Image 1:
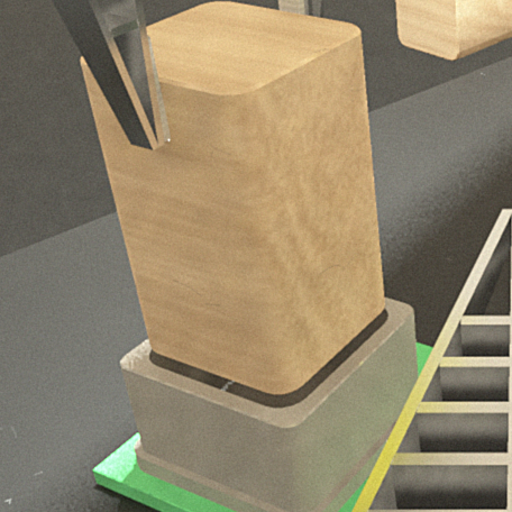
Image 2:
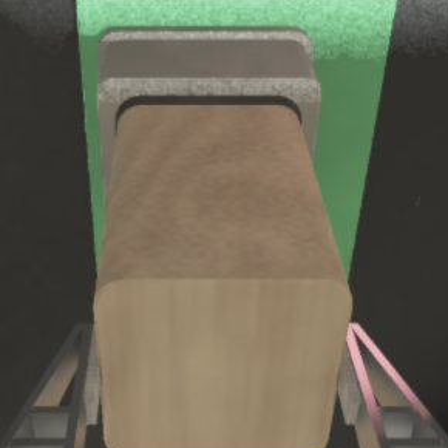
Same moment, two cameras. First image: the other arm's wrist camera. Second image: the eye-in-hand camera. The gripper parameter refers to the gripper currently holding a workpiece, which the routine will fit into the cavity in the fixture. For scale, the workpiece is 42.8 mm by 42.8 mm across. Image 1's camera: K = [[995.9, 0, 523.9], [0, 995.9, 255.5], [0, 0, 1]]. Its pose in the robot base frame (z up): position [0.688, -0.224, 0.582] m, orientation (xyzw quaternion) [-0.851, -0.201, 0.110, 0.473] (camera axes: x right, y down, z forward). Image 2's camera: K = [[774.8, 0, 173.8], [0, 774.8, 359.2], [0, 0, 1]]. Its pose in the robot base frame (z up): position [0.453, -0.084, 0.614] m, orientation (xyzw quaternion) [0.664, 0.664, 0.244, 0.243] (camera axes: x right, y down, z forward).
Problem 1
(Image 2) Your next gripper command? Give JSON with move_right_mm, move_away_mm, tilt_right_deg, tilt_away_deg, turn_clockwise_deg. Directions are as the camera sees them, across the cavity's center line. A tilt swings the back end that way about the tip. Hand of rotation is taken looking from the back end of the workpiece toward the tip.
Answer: {"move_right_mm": 0.0, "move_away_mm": -0.2, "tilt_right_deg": 0, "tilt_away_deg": 0, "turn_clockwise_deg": 0}
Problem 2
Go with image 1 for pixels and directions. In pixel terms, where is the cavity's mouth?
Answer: (272, 333)
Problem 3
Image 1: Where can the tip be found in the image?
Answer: (271, 325)
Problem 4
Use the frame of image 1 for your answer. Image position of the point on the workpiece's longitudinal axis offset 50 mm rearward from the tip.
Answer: (240, 137)
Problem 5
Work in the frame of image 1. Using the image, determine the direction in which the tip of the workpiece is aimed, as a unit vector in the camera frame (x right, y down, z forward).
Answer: [0.00, 0.85, 0.53]
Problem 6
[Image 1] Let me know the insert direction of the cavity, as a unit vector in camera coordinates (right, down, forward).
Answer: [0.00, 0.85, 0.53]
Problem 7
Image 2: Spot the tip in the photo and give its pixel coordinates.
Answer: (206, 188)
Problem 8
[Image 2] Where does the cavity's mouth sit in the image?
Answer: (206, 182)
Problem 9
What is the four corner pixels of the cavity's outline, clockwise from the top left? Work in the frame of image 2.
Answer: (113, 95), (304, 95), (286, 257), (121, 257)
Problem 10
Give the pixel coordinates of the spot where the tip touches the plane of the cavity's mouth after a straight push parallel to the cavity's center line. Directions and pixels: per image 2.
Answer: (206, 183)
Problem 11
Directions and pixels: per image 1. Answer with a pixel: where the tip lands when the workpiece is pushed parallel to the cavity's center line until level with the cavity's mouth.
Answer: (272, 334)
